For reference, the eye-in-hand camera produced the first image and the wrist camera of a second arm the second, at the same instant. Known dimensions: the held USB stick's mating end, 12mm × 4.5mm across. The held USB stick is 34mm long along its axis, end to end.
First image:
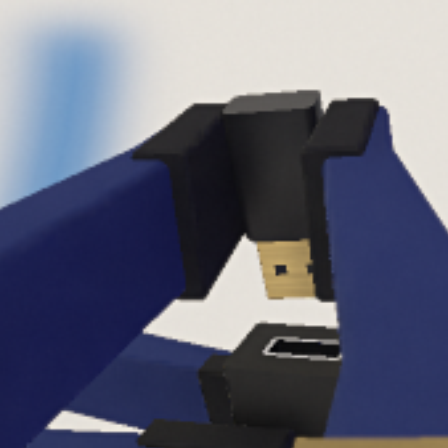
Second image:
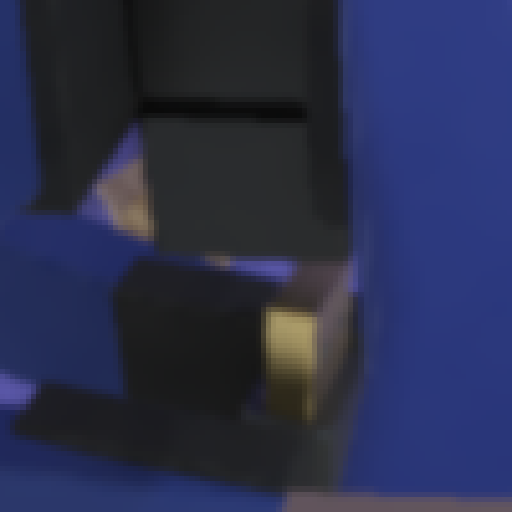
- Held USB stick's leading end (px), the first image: (304, 291)
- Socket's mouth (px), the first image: (306, 348)
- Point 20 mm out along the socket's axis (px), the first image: (292, 239)
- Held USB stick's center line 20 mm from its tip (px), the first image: (285, 184)
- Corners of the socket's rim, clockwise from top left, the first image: (277, 339), (345, 344), (337, 358), (267, 352)
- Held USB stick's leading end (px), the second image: (312, 279)
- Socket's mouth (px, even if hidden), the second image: (275, 188)
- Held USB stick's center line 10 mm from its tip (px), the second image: (307, 366)
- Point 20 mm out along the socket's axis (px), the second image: (293, 369)
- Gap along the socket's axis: 10 mm
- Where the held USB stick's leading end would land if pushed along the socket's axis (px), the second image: (304, 189)
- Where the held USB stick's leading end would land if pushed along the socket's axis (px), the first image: (311, 341)
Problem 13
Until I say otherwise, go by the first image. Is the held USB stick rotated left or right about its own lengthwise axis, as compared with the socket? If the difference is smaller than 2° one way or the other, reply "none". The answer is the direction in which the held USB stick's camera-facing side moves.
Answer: Right
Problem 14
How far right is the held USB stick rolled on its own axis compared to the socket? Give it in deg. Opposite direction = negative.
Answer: 9
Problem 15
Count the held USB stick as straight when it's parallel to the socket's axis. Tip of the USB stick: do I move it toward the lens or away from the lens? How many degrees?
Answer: Toward the lens, 6°
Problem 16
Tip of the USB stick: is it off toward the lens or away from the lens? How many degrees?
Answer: Away from the lens, 6°
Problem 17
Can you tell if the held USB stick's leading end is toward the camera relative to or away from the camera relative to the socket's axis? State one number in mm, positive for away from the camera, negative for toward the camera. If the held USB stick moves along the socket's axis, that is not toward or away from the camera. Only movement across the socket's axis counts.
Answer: 2
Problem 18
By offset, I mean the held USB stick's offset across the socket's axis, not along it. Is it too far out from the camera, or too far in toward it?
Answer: Too far out from the camera, 2 mm.
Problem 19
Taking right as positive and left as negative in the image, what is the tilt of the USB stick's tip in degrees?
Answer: 3°
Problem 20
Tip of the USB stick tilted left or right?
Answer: Right
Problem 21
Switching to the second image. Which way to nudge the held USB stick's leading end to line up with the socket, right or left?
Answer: Left
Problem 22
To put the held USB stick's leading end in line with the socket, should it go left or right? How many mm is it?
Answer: 3 mm left
